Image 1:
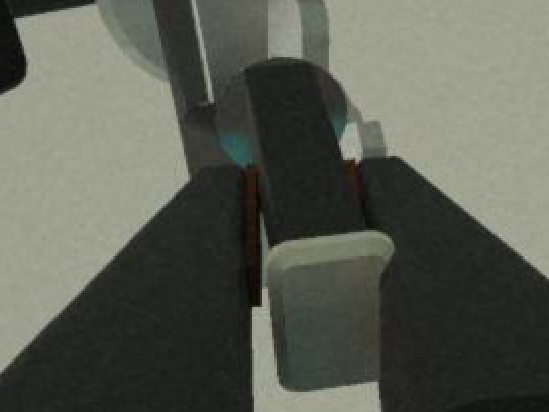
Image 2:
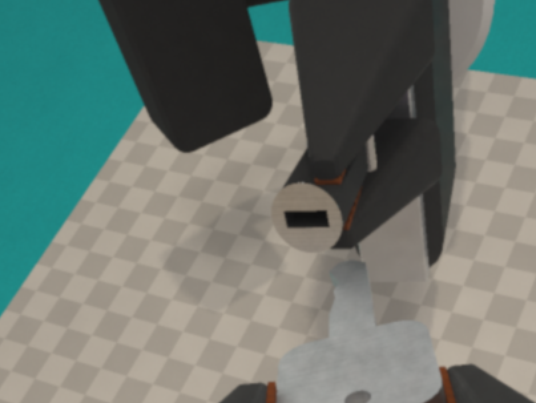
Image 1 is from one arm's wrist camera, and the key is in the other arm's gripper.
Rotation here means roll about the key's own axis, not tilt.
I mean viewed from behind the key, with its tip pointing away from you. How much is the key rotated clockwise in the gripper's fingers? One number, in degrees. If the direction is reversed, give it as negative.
-9.4
